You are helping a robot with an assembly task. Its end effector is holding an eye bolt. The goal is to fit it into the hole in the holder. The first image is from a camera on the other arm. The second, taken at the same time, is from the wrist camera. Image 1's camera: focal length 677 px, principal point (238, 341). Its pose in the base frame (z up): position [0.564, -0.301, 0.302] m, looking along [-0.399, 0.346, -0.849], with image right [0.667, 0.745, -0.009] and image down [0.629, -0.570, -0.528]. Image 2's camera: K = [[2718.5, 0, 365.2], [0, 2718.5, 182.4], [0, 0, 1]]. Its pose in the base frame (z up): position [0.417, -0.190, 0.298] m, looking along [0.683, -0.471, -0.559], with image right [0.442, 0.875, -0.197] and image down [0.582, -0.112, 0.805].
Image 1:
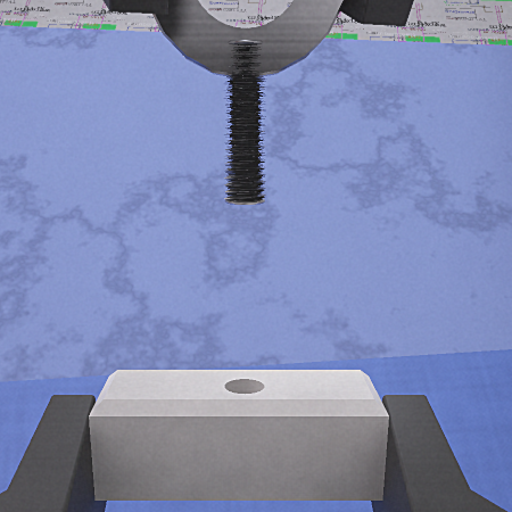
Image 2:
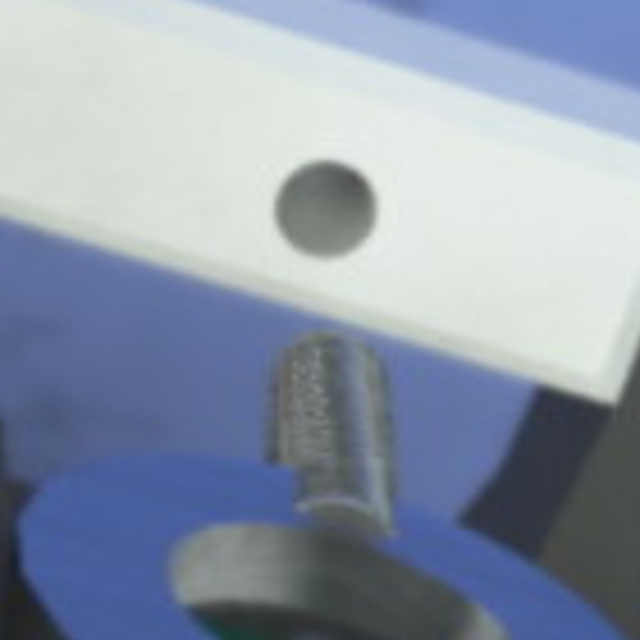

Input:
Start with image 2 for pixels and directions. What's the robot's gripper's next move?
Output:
It's lined up and straight, so guide it straight in.
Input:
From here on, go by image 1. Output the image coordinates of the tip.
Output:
(245, 202)
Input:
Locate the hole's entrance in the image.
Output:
(244, 386)
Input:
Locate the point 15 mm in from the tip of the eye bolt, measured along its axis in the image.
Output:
(245, 90)
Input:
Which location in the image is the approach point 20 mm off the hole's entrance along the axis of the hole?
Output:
(244, 258)
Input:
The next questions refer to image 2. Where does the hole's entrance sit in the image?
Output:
(326, 210)
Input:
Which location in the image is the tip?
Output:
(329, 381)
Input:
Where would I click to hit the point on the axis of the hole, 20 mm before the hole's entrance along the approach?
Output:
(328, 325)
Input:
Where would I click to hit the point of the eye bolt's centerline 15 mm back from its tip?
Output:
(331, 504)
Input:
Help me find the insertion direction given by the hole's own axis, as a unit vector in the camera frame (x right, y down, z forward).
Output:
[-0.02, -0.29, 0.96]
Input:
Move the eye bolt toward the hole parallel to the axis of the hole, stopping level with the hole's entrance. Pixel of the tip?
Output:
(326, 210)
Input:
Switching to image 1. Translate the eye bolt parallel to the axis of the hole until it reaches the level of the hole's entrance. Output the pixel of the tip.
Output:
(244, 386)
